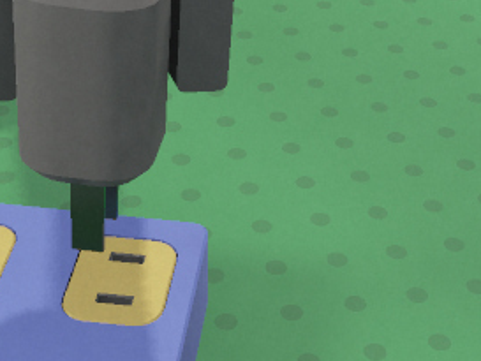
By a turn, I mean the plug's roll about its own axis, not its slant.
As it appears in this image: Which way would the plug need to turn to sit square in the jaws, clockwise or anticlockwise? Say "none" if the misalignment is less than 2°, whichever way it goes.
anticlockwise
